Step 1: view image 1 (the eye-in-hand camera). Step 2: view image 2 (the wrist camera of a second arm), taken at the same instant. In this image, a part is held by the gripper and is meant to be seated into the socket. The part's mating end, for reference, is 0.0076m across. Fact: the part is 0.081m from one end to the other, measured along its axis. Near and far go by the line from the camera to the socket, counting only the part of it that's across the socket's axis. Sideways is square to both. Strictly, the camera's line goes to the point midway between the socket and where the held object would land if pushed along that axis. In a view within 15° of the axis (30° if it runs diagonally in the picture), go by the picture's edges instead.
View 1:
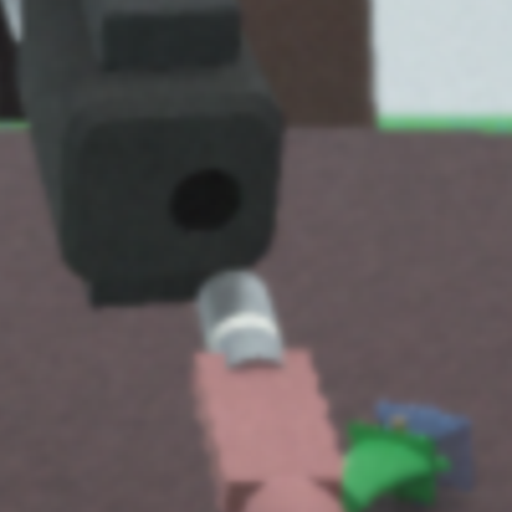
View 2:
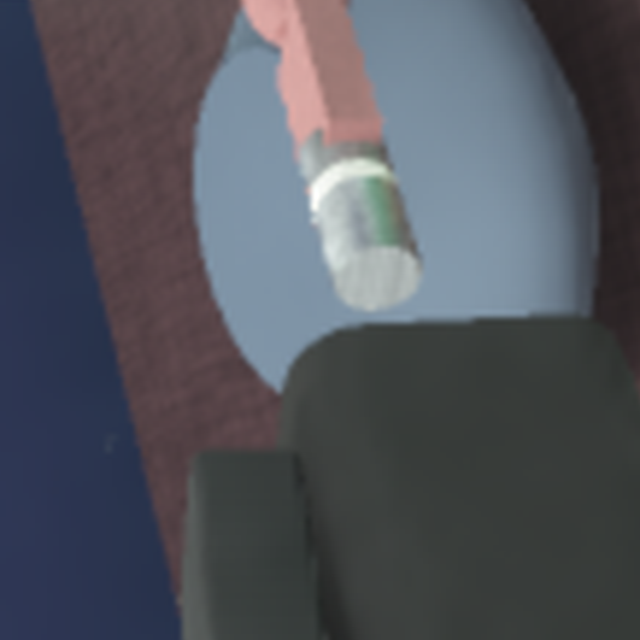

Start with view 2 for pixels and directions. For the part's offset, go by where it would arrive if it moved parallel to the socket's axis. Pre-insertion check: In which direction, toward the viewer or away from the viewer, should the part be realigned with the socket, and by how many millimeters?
Away from the viewer, 1.5 mm

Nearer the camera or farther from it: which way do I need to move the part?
Farther from it.

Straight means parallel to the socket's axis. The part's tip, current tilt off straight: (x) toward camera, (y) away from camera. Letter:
y

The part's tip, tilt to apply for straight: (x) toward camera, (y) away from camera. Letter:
x

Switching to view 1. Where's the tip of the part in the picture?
(232, 299)

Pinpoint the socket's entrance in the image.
(206, 203)

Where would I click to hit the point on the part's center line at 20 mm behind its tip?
(260, 407)

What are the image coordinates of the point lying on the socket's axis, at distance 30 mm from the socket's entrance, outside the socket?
(260, 344)

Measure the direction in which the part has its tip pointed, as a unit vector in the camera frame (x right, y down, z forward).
[-0.05, -0.63, 0.78]

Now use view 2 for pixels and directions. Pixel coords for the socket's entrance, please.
(440, 473)

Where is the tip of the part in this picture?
(378, 278)

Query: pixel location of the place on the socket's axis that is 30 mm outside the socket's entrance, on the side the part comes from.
(361, 230)

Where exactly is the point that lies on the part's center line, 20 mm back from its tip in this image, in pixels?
(335, 127)

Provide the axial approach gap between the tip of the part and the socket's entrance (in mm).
21.7

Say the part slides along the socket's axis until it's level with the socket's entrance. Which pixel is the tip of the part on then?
(437, 460)

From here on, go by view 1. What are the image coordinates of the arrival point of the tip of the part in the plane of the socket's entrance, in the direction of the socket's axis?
(194, 201)
